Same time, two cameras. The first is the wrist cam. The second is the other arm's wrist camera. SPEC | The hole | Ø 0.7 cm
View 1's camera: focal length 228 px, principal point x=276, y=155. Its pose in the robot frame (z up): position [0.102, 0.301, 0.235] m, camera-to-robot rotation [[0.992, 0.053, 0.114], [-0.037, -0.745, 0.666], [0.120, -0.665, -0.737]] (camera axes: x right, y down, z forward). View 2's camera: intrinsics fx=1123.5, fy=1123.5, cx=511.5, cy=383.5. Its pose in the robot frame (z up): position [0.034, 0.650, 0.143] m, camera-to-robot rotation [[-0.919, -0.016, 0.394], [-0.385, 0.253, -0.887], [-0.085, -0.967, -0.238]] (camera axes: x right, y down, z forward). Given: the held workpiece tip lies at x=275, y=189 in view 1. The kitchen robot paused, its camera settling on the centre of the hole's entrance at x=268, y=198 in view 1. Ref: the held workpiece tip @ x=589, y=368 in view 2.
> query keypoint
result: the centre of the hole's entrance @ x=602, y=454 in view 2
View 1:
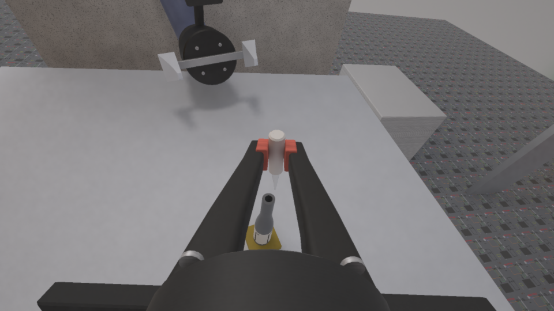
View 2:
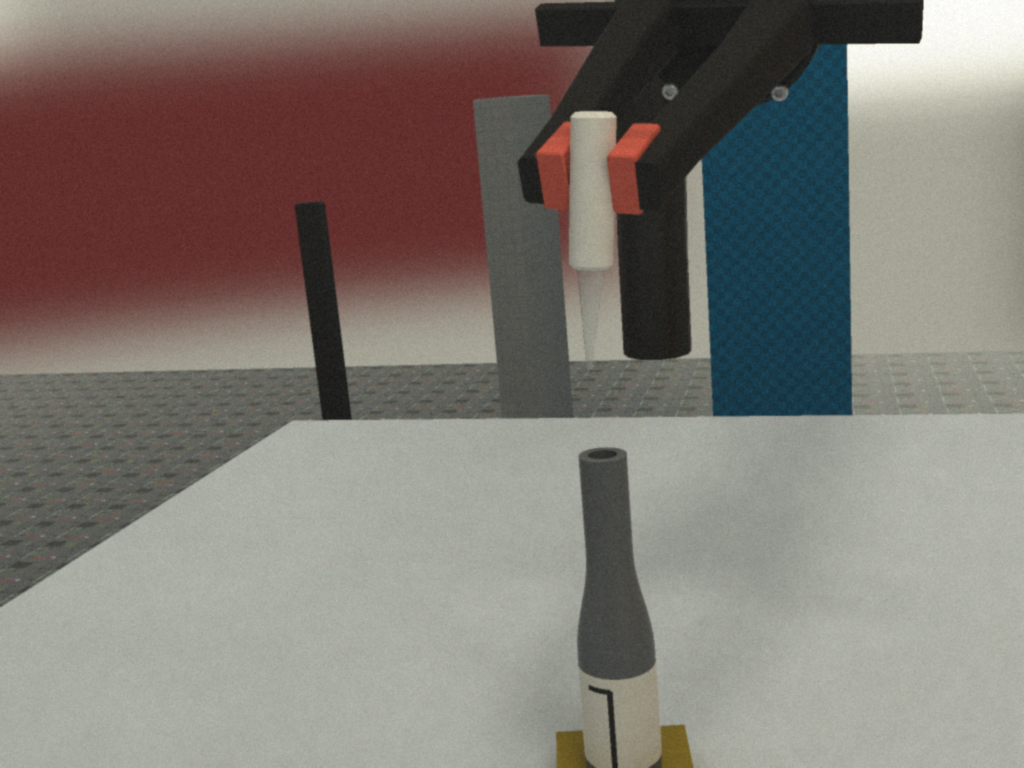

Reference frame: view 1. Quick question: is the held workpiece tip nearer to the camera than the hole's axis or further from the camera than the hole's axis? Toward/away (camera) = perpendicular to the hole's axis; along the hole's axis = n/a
nearer
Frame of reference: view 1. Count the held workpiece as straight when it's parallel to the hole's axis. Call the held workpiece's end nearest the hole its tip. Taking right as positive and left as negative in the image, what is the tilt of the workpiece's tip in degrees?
5°
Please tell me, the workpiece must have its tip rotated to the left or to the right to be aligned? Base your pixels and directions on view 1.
To the left.
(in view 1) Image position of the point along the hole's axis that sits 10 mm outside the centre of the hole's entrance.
x=269, y=192
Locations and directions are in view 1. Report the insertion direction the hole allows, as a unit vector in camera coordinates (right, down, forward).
[-0.12, 0.67, 0.74]
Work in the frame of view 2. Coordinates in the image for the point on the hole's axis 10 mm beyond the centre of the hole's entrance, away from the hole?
x=599, y=414
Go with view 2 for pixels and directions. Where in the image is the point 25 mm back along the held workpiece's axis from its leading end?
x=590, y=264
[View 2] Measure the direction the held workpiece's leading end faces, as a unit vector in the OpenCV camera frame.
[0.00, 0.96, 0.28]
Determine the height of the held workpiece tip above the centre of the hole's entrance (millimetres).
21
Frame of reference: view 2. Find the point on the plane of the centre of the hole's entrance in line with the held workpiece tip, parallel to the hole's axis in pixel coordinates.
x=595, y=449
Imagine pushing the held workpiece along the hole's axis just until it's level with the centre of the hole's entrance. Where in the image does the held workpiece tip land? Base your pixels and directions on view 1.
x=272, y=202
